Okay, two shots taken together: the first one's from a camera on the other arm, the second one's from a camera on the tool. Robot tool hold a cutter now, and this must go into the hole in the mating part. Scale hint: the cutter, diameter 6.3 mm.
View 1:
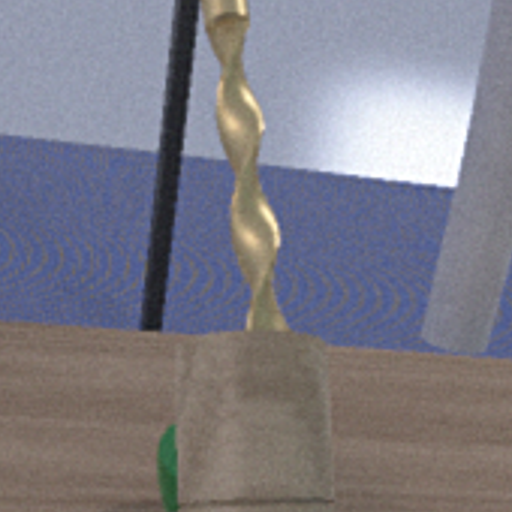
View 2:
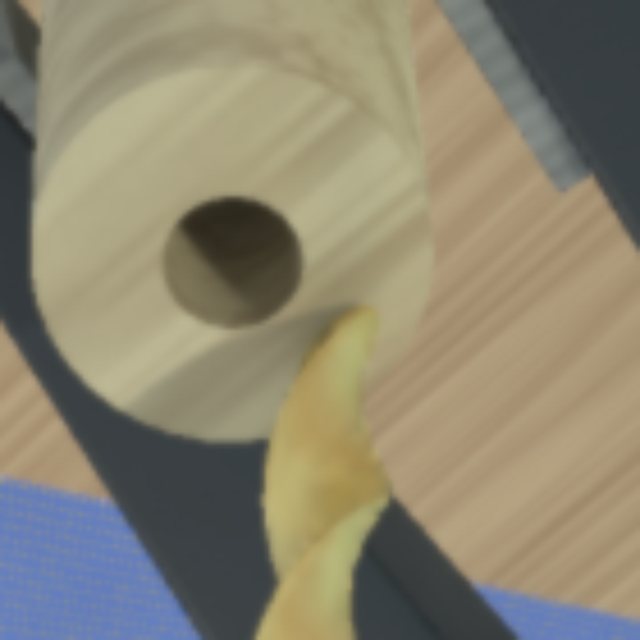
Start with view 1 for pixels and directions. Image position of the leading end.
x=268, y=332
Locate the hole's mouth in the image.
x=251, y=348
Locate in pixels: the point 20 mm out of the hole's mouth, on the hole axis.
x=247, y=207
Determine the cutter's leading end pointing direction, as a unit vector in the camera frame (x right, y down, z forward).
[0.12, 0.97, -0.22]
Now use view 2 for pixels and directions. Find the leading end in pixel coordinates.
x=338, y=351
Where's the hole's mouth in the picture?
x=232, y=263
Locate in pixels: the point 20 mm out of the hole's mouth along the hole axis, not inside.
x=240, y=504
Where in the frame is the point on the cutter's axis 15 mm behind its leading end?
x=324, y=541
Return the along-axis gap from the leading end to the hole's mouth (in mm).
0.4 mm
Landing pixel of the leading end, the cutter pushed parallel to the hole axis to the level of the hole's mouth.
x=338, y=346
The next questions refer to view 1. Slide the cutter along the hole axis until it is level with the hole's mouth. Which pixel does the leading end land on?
x=268, y=335
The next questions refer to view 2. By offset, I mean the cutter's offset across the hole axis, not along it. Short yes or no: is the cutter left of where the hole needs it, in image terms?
No
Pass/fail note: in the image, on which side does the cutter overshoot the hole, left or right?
Right
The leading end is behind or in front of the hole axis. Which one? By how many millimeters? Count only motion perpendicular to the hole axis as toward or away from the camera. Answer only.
Behind, 4.9 mm
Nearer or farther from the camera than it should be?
farther
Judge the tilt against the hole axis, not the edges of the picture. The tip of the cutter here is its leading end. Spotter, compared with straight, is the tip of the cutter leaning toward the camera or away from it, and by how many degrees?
Toward the camera, 2.6°
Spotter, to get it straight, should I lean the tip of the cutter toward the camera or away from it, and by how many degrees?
Away from the camera, 2.6°
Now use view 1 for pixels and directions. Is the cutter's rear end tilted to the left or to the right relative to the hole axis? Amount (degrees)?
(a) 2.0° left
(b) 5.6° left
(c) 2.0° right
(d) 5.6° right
b
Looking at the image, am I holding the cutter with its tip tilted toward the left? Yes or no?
No
